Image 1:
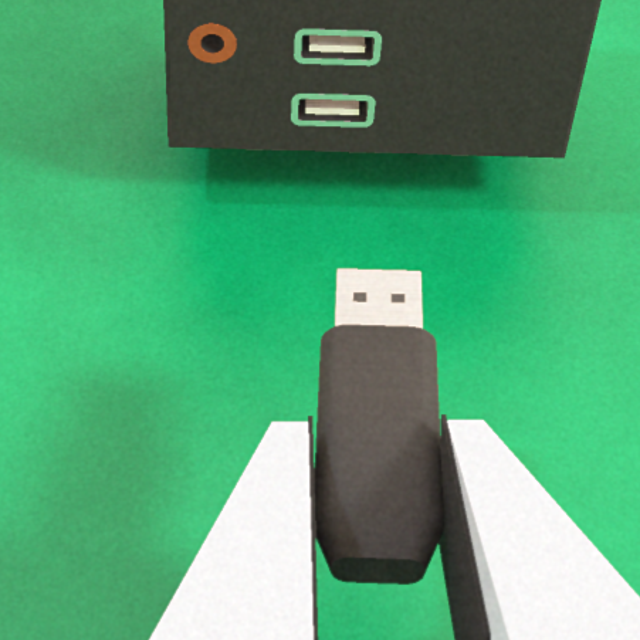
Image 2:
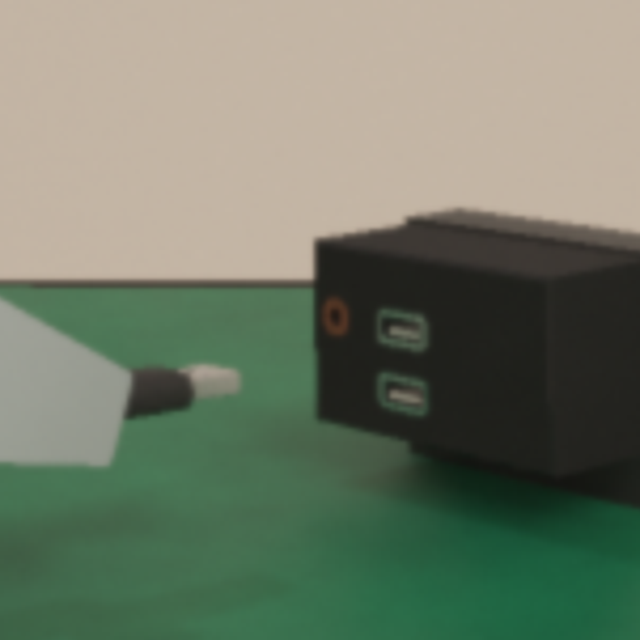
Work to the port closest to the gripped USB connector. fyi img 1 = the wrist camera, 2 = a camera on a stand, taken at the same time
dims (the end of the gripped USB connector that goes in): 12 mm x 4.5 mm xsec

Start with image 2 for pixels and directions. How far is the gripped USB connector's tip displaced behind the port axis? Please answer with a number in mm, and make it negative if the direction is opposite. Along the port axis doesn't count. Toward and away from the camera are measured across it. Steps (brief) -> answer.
Image 2: tip at (222, 379), port at (402, 329)
Image 1: tip at (378, 279), port at (337, 47)
Let g be the gap along the axis, d the offset away from image 2's camera, and s the offset downward in image 2
s ≈ 2.7 mm
In image 2 it looks 37.1 mm out along the axis: 0.75 g + 0.67 d = 37.1
In image 1 it looks 4.3 mm across the axis (right is positive): -0.99 d + 0.17 s = 4.3
Solving: g = 52.9 mm, d = -3.9 mm
So: -3.9
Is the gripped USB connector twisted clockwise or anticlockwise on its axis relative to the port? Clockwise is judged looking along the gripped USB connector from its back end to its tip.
Anticlockwise
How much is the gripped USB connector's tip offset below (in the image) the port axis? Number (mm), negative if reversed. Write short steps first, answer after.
Tip at (222, 379), port at (402, 329)
Gap along the axis ≈ 53.2 mm
Pushed straight in, it lands at (416, 340)
Its miss has a component of 12.9 px toward the bottom of the picture
Scale that way ≈ 4.7 px/mm
Offset = 12.9 / 4.7 = 2.7 mm
So: 2.7
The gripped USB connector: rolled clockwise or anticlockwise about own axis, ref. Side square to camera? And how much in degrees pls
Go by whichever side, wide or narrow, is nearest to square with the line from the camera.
Clockwise, 12°
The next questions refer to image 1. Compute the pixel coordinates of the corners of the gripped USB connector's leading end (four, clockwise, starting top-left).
(336, 267), (421, 269), (419, 291), (336, 289)
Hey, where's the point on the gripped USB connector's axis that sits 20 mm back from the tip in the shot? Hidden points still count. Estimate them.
(378, 388)
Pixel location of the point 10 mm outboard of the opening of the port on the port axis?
(339, 83)
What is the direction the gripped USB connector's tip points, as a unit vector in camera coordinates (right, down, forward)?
[0.03, -0.65, 0.76]
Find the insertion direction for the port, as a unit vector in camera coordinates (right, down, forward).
[-0.02, -0.67, 0.74]
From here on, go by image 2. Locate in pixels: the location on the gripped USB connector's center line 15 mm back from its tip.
(159, 389)
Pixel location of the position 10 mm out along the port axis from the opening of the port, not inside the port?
(367, 336)
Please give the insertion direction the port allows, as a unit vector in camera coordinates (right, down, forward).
[0.74, -0.07, 0.67]
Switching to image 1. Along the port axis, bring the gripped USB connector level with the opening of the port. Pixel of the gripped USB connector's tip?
(363, 55)
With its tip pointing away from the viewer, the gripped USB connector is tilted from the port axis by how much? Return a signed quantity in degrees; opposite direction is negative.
1
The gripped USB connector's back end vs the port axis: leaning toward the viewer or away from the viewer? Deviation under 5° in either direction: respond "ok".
ok
